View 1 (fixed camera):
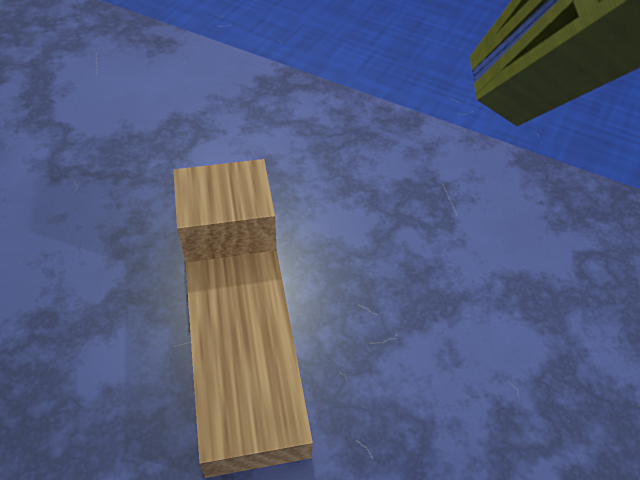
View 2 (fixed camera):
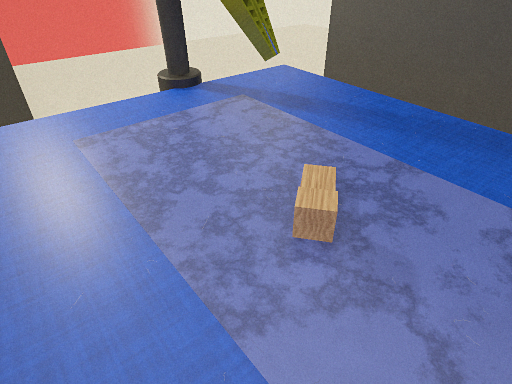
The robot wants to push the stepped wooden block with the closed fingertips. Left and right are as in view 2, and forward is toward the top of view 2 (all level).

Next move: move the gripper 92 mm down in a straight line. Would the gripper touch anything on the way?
No.
